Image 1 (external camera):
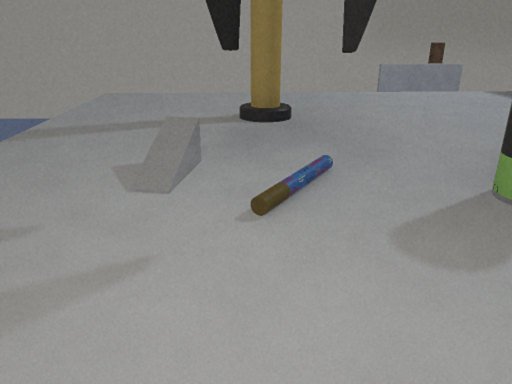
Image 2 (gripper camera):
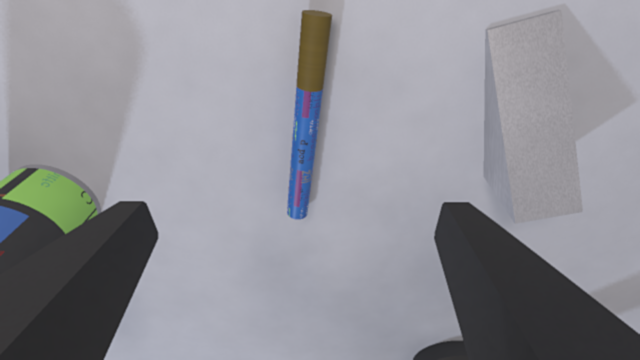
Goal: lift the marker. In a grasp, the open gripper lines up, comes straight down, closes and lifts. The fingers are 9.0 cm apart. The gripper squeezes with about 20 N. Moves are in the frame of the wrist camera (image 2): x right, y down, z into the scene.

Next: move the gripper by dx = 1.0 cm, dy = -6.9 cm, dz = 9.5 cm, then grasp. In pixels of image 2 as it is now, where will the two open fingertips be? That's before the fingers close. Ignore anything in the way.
[248, 86] and [398, 85]

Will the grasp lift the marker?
Yes

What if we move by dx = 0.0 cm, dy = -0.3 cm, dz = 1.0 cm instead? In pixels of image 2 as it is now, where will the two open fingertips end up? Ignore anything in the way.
[167, 206] and [427, 207]

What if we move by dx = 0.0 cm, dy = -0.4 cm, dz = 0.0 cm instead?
[152, 206] and [438, 207]
